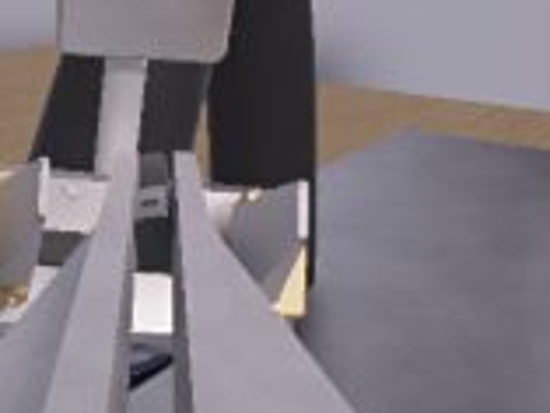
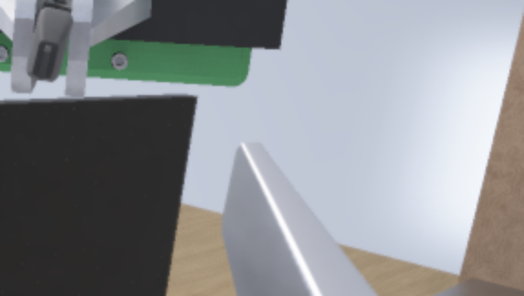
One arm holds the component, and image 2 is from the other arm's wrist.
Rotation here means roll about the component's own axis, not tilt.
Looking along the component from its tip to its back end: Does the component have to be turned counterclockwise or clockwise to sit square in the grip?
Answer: Counterclockwise

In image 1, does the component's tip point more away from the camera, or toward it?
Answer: Away

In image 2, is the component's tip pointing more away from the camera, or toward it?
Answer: Toward
